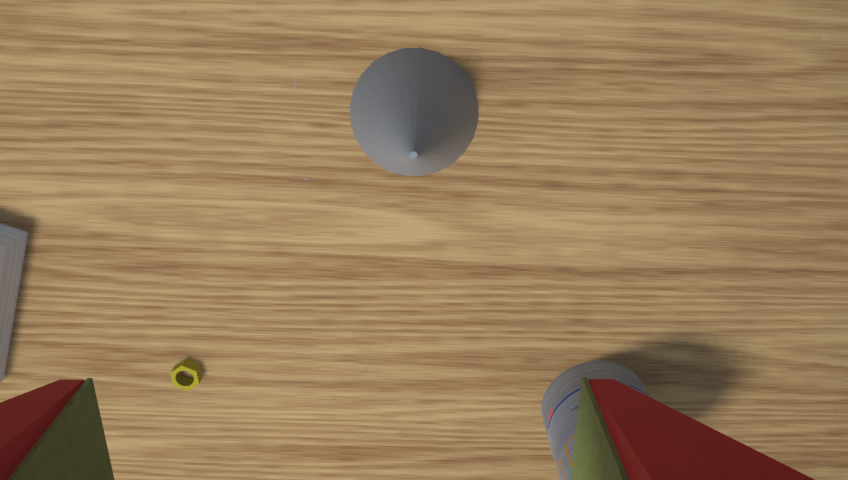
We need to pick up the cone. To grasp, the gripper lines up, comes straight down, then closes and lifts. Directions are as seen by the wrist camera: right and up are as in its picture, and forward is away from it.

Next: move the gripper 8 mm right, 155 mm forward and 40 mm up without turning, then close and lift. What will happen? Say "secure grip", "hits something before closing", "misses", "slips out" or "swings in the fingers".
misses

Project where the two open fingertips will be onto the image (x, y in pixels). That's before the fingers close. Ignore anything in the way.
[329, 200] and [501, 200]
